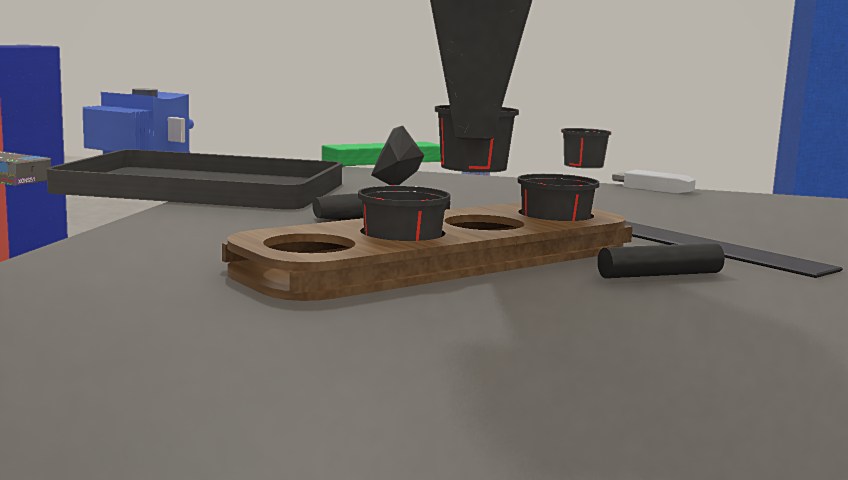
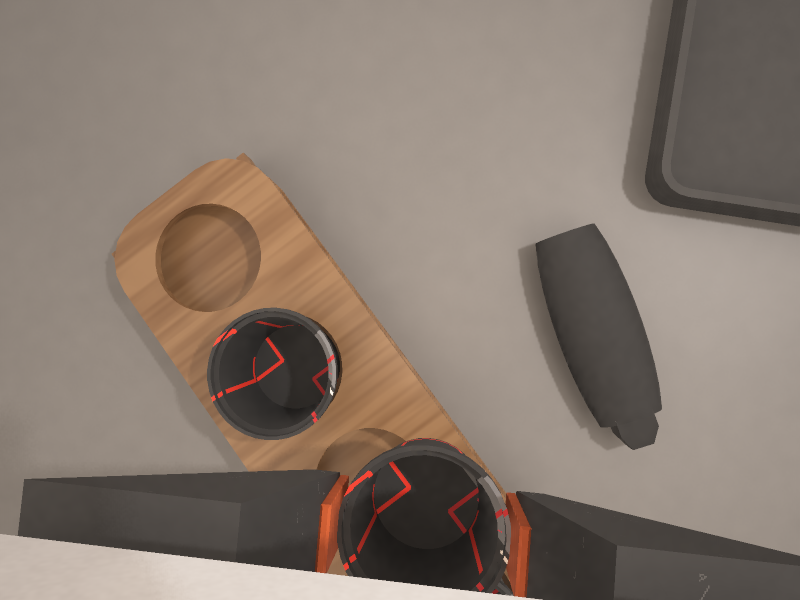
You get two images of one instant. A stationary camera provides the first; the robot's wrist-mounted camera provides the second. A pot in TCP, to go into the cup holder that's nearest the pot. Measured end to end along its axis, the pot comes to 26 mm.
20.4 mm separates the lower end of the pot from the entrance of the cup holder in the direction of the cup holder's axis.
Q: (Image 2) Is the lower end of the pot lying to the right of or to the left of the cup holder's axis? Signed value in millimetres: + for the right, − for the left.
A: +15.2

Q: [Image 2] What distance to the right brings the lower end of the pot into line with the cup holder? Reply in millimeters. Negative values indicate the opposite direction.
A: -15.2

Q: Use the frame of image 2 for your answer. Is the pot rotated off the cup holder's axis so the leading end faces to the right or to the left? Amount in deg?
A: 0°

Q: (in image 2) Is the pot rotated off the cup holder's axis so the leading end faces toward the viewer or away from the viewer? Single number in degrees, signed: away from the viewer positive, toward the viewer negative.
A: 0

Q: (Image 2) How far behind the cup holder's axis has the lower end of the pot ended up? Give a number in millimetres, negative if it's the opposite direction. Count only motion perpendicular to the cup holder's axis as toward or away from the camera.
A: -8.4

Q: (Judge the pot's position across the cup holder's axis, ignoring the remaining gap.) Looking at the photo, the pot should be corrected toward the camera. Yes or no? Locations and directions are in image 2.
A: No

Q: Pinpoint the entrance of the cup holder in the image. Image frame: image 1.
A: [484, 222]

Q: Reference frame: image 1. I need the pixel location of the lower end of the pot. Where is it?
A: [473, 167]

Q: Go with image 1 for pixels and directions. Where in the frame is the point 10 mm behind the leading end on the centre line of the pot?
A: [475, 144]

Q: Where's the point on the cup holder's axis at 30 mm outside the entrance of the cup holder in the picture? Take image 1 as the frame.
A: [488, 150]

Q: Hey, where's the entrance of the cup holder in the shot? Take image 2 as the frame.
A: [370, 485]

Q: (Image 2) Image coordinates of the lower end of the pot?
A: [426, 494]

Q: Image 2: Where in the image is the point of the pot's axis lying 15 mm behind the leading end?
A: [424, 515]

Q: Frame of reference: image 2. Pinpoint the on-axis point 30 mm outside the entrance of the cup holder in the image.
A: [354, 523]

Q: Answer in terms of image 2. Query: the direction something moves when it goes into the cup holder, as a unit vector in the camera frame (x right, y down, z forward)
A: [0.07, 0.05, 1.00]

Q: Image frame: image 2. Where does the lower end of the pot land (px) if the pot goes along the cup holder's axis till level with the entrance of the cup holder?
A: [427, 472]

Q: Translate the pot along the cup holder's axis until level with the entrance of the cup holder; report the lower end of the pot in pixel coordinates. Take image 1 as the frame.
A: [471, 214]
